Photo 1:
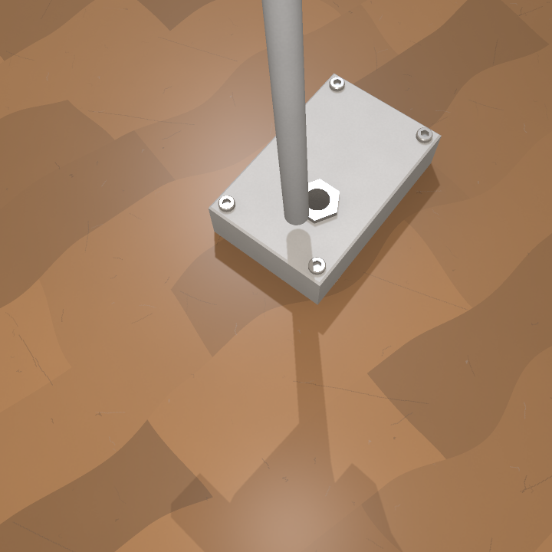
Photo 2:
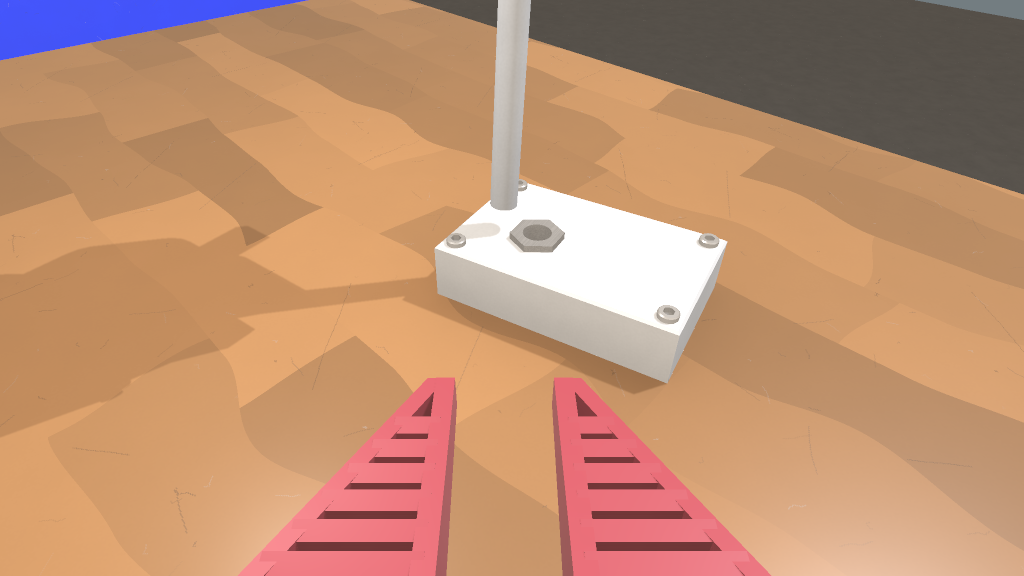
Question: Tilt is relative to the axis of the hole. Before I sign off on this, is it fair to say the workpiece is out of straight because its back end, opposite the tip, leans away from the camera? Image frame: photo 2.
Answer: Yes
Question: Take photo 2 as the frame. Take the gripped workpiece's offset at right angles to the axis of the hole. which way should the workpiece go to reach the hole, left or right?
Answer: right
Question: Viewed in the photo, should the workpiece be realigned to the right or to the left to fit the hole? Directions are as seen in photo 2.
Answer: Right
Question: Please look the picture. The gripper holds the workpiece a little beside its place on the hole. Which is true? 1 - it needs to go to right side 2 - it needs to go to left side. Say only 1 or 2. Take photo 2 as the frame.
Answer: 1
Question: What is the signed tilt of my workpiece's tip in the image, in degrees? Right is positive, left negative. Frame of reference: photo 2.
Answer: -2.0°
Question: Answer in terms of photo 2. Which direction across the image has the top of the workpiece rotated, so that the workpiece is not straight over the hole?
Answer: Right
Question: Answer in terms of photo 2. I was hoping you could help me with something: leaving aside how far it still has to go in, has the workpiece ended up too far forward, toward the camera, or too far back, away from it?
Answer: back
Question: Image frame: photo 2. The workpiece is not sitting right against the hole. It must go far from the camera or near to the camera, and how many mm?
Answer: Near to the camera, by 6.4 mm.
